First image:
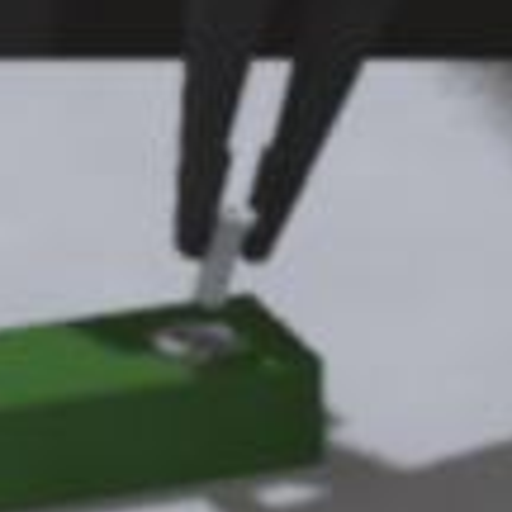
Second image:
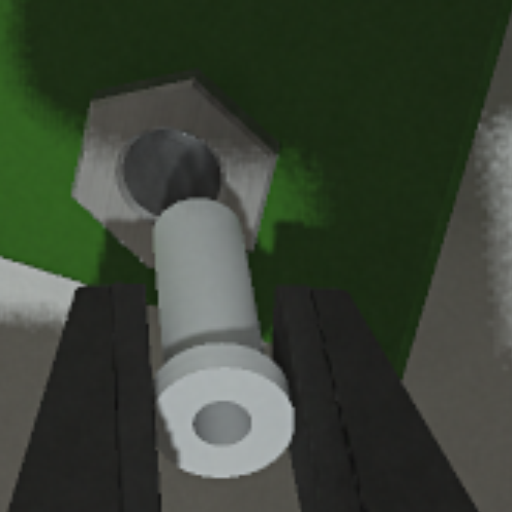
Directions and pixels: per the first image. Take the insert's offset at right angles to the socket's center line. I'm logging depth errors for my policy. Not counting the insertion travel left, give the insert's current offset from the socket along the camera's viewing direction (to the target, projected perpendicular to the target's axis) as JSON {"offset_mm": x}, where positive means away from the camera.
{"offset_mm": 1.1}

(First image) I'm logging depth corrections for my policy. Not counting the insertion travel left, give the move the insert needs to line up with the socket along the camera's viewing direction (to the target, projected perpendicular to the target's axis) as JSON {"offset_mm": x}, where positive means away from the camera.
{"offset_mm": -1.1}

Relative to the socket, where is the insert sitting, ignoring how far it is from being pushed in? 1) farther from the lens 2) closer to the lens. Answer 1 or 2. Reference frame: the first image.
1

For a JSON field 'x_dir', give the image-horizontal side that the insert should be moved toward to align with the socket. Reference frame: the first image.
left

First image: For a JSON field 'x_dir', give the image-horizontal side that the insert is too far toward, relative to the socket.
right

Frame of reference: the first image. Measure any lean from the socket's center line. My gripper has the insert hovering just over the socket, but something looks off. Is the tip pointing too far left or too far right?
Too far left.
